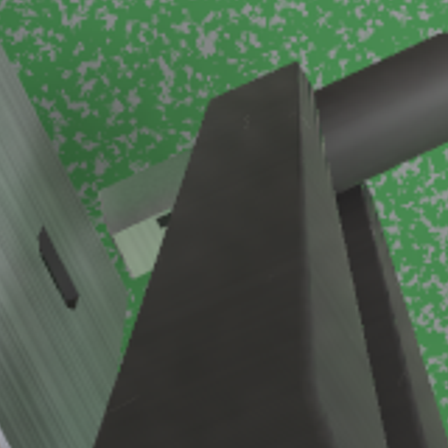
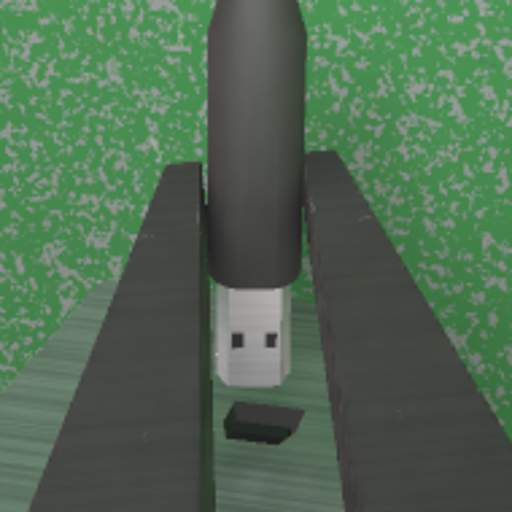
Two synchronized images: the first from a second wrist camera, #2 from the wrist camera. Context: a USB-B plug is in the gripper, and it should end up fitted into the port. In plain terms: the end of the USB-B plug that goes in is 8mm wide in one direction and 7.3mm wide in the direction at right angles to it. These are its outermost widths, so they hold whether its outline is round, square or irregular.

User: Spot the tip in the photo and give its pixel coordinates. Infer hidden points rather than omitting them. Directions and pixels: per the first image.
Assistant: [117, 239]
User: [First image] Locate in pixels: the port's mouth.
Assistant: [57, 270]
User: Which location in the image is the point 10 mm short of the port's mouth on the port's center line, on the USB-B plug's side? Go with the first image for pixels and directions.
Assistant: [145, 227]
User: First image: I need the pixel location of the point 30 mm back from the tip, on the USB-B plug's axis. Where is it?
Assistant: [383, 115]
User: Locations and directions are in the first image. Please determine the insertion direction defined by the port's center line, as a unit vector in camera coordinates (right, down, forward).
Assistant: [-0.90, 0.43, -0.05]
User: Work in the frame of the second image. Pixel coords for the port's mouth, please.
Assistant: [261, 423]
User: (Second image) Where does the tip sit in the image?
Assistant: [252, 371]
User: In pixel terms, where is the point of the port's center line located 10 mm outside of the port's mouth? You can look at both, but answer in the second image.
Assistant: [259, 343]
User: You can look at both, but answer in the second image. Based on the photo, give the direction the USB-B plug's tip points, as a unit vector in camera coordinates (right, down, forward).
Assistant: [-0.02, 0.97, 0.26]
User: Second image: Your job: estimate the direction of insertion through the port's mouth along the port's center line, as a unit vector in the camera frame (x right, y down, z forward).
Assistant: [0.01, 0.96, 0.28]
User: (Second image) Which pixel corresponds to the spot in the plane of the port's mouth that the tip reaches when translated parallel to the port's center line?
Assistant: [253, 428]
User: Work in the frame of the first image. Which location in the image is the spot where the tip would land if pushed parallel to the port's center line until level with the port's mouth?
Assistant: [54, 269]
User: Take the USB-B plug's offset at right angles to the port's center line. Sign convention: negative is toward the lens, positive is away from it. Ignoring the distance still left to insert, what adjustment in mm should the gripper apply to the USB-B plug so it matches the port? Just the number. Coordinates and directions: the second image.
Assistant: 1.0
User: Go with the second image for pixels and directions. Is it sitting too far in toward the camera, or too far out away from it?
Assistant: Too far in toward the camera
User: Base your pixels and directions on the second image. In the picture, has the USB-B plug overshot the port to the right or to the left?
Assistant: It has overshot to the left.
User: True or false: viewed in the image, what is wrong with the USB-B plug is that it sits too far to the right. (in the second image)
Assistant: False
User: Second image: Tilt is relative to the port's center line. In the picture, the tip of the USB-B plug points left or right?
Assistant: left
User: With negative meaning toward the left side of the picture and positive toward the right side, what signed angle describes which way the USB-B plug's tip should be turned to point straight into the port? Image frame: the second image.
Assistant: +1.9°
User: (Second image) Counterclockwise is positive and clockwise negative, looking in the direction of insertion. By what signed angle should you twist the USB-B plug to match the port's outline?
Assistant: -17.8°
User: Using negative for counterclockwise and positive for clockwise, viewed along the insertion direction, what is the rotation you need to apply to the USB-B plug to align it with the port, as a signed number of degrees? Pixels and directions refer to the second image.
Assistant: +17.8°
